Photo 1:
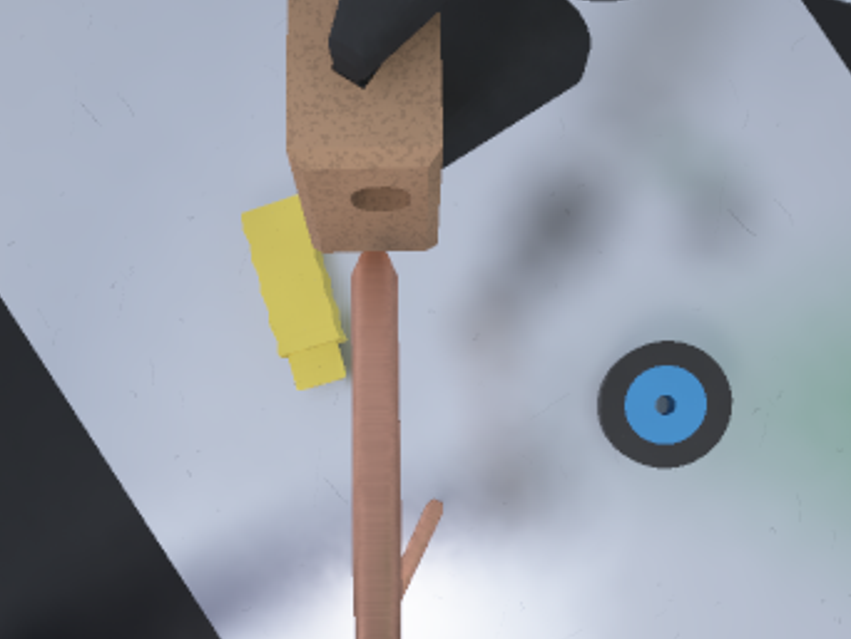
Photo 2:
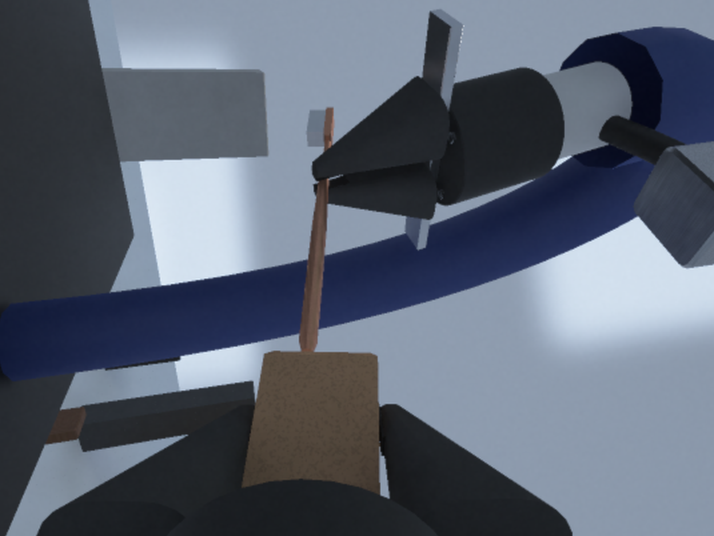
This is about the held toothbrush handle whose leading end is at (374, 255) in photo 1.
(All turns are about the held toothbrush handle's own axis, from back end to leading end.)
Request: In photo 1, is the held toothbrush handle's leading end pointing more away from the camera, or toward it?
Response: Away
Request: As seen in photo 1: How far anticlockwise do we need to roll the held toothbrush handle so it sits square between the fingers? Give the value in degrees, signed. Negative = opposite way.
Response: 0
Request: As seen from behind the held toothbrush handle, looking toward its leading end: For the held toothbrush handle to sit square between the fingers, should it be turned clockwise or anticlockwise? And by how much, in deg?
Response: 0°
